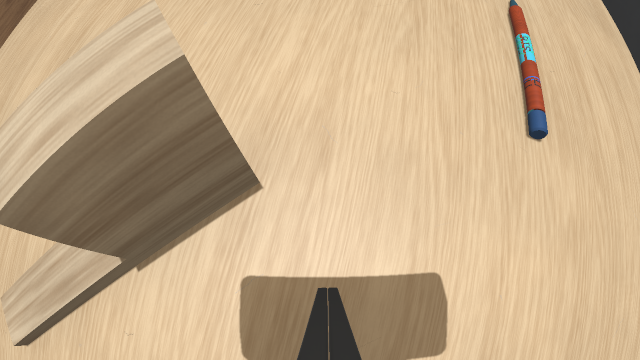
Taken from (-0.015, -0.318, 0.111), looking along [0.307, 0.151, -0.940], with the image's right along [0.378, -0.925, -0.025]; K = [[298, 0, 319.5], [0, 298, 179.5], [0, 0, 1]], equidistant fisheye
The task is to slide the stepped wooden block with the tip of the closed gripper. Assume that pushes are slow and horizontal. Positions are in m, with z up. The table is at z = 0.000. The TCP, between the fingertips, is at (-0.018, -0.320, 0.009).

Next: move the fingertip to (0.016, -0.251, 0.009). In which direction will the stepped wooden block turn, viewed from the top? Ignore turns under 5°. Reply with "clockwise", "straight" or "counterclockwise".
counterclockwise

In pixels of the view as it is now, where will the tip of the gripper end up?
(204, 144)

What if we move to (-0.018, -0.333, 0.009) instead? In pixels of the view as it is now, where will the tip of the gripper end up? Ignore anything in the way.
(366, 308)

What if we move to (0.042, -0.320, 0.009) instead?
(385, 144)
